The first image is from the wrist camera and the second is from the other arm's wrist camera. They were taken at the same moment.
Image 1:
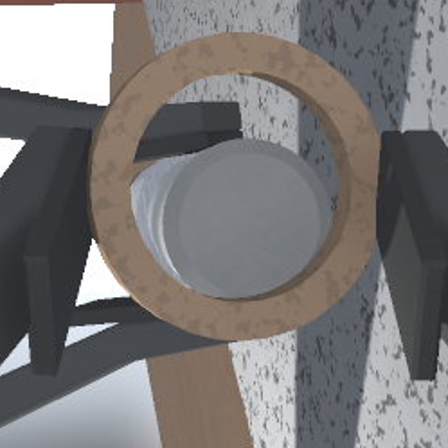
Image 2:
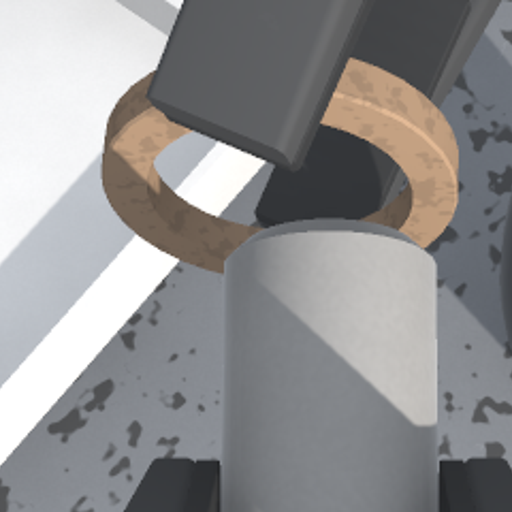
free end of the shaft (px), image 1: (250, 224)
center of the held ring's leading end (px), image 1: (233, 186)
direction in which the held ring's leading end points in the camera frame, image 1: [-0.29, 0.00, 0.96]
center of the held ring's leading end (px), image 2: (280, 198)
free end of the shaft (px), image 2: (329, 250)
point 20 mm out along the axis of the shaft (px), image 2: (329, 67)
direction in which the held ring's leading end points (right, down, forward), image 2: [-0.04, 0.95, -0.31]
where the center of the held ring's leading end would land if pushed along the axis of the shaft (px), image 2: (279, 244)
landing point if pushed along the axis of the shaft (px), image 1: (229, 186)

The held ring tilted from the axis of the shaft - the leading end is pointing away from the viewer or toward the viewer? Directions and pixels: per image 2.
toward

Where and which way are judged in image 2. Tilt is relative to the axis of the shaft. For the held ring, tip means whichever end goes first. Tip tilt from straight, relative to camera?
9.8° toward the camera.

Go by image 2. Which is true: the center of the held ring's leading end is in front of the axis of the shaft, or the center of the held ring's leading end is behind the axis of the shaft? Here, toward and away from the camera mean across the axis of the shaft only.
in front

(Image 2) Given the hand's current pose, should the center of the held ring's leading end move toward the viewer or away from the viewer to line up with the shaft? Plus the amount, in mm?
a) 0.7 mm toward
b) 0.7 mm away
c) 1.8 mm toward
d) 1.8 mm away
d

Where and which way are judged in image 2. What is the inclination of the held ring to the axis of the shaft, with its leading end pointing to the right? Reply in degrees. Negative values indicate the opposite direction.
-2.4

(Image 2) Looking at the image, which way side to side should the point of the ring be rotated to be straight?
Right

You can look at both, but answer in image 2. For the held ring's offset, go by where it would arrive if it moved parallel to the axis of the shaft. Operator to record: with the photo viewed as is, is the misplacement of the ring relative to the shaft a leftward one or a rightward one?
Leftward

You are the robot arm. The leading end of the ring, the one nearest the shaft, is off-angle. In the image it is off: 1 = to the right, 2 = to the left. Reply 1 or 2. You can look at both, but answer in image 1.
2
